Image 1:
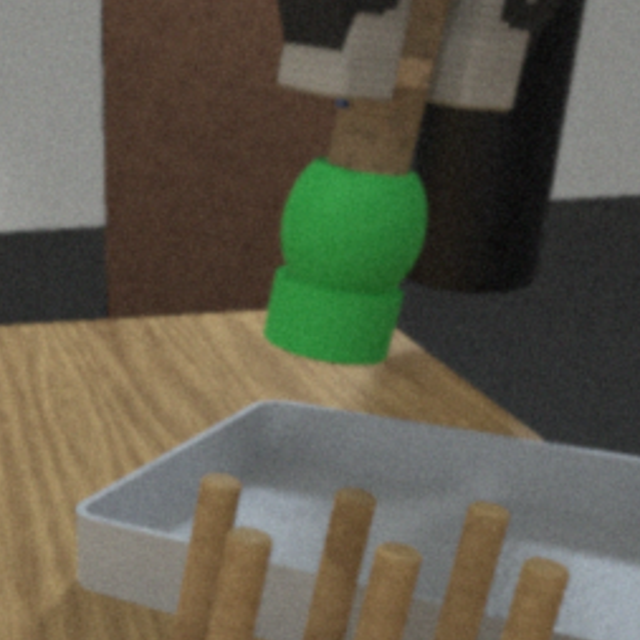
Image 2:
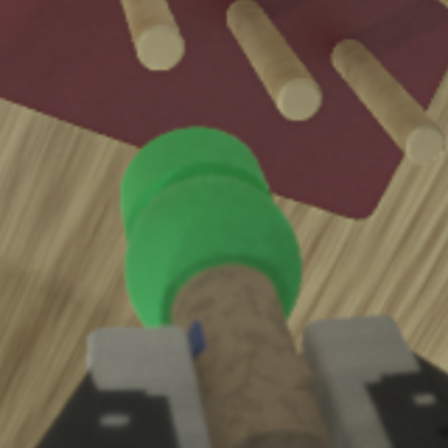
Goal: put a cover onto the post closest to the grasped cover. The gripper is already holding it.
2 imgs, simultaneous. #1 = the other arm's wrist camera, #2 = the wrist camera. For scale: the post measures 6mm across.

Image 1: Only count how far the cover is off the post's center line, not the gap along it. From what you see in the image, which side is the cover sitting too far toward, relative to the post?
The right
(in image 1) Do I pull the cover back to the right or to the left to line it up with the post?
left
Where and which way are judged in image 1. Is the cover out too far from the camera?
No
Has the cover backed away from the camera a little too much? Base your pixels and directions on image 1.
No
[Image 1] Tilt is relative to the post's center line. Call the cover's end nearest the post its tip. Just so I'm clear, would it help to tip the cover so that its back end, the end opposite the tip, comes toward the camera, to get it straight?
No
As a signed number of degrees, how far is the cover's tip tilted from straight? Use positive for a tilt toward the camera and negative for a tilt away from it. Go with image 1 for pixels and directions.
-2°
